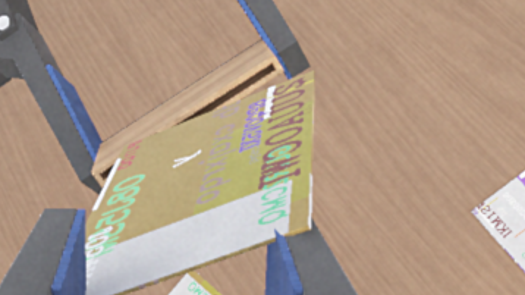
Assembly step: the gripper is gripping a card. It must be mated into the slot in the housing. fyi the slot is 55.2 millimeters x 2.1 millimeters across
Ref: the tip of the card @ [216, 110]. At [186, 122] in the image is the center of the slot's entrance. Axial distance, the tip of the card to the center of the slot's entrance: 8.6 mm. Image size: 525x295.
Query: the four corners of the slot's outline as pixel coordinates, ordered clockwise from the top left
[100, 173], [271, 63], [275, 70], [104, 180]
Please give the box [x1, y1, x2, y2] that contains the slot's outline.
[100, 63, 275, 180]
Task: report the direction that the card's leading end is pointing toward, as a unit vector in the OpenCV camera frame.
[0.11, -0.41, 0.90]
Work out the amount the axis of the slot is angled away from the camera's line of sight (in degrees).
11
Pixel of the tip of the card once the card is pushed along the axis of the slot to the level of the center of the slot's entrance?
[215, 104]
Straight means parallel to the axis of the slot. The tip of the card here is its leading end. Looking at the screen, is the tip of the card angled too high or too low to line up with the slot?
Too high
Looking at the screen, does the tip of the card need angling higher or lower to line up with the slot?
Lower
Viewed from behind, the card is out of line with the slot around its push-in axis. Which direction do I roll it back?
Counterclockwise
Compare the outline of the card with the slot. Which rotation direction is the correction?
Counterclockwise
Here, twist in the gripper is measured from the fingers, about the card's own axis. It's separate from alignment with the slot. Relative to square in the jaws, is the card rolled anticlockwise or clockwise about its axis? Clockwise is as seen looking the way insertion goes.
Anticlockwise
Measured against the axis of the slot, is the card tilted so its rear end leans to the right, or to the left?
Left
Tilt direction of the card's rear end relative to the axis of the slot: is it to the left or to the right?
Left
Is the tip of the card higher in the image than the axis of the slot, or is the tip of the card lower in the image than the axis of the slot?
Higher
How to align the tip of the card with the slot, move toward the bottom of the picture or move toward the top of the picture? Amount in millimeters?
4.8 mm down
